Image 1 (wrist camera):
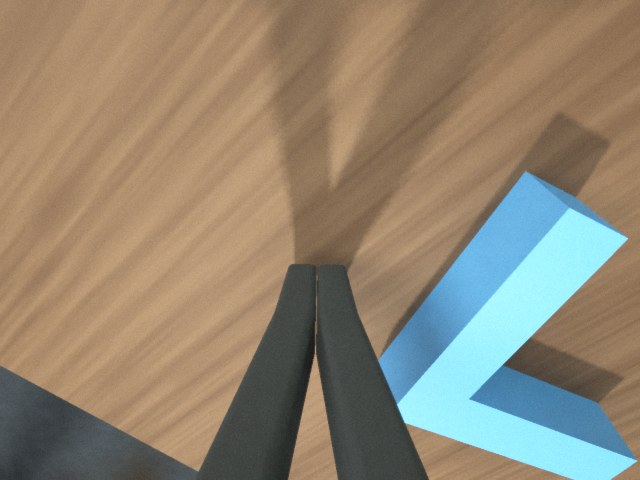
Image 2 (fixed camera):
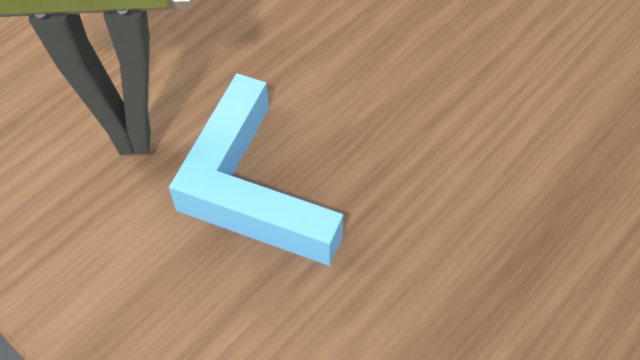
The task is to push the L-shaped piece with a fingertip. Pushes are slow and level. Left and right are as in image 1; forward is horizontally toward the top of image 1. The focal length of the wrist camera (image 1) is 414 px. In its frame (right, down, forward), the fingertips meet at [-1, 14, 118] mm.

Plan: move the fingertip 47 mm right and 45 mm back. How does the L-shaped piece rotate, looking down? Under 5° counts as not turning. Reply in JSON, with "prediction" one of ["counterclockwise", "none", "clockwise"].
{"prediction": "counterclockwise"}

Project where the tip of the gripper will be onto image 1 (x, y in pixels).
[454, 395]

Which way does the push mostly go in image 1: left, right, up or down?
right

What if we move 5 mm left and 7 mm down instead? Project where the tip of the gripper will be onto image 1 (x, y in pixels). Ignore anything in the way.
[301, 274]
